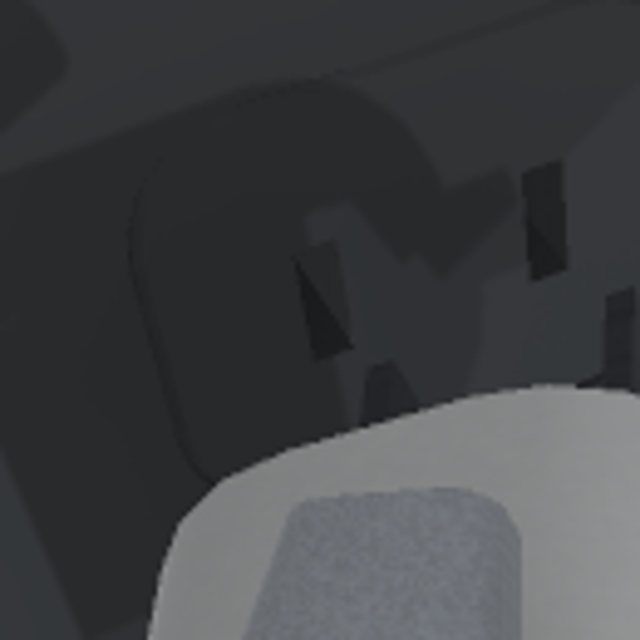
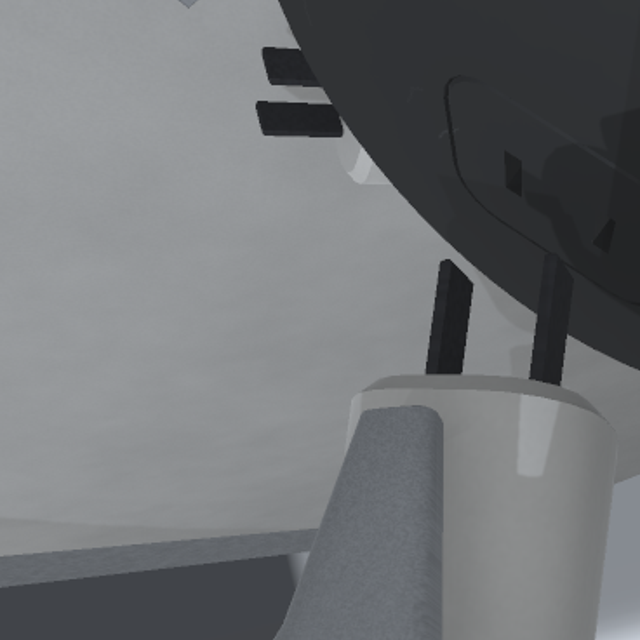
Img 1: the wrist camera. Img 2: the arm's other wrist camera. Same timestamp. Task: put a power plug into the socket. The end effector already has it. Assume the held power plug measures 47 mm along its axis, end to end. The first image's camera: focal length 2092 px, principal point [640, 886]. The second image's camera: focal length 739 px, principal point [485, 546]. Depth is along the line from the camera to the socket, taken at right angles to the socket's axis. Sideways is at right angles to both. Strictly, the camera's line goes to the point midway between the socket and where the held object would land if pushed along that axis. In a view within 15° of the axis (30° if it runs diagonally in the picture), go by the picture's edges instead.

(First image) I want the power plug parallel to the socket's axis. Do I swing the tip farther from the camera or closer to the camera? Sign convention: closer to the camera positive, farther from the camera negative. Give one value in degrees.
15

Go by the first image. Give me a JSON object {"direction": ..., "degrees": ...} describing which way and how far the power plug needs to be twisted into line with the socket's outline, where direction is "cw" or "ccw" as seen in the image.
{"direction": "cw", "degrees": 19}
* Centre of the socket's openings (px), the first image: [436, 261]
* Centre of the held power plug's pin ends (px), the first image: [523, 371]
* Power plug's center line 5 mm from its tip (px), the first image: [519, 439]
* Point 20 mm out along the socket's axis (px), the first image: [614, 507]
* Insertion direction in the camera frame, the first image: [-0.47, -0.73, 0.50]
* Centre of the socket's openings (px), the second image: [557, 203]
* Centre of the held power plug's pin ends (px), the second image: [507, 267]
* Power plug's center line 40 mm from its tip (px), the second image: [462, 613]
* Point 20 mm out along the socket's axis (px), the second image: [456, 341]
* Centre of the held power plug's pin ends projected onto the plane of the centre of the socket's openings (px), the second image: [555, 202]
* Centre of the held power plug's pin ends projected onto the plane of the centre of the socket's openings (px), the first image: [442, 259]
